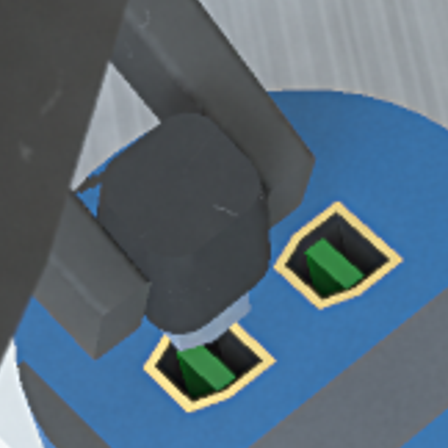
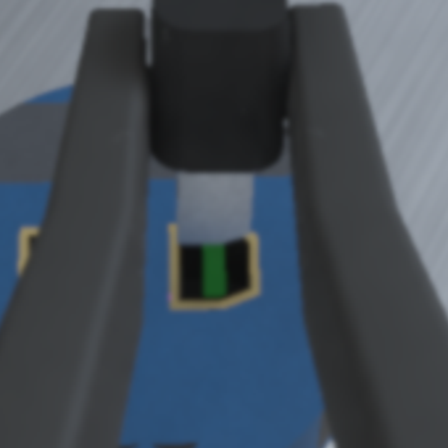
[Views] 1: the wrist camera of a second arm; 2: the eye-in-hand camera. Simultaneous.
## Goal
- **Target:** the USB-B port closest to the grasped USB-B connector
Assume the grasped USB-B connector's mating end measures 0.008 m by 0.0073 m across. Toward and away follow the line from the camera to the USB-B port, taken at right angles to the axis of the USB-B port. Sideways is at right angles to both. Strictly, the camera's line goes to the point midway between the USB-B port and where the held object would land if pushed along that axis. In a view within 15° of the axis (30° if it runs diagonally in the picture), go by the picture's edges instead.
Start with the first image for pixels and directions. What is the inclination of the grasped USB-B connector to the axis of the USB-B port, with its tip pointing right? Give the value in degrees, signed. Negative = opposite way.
-4
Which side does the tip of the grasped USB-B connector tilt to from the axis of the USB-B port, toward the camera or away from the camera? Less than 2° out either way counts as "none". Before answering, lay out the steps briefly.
Tip at x=192, y=306
20 mm back along its center line: x=184, y=225
If it were straight, that would be at x=157, y=184
The difference has a component of 43.5 px toward the camera
At about 8.97 px/mm, that's 43.5 / 8.97 = 4.8 mm
Its upper end leans asin(4.8 / 20) = 14° that way, so its tip points away from the camera
Answer: Away
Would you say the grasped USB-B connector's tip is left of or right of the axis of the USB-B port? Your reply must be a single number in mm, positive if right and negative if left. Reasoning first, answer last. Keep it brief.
Tip at x=192, y=306, USB-B port at x=204, y=360
Gap along the axis ≈ 10.0 mm
Pushed straight in, it lands at x=208, y=363
Its miss has a component of 2.6 px right
Scale that way ≈ 10.66 px/mm
Offset = 2.6 / 10.66 = 0.2 mm
Answer: 0.2
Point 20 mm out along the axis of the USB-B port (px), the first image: x=171, y=243
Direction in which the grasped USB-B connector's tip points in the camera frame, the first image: [-0.15, 0.51, 0.85]
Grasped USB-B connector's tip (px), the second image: x=212, y=215
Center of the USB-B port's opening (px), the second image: x=214, y=265
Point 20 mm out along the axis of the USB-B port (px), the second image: x=211, y=171
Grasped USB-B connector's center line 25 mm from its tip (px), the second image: x=219, y=27
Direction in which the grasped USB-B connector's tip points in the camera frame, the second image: [-0.01, 0.74, 0.67]
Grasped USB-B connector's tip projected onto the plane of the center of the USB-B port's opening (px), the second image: x=214, y=260
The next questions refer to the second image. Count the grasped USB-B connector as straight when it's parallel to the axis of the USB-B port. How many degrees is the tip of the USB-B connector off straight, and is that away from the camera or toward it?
14°, toward the camera
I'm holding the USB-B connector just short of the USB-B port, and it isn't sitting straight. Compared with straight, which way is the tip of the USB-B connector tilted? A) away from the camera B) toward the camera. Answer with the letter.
B
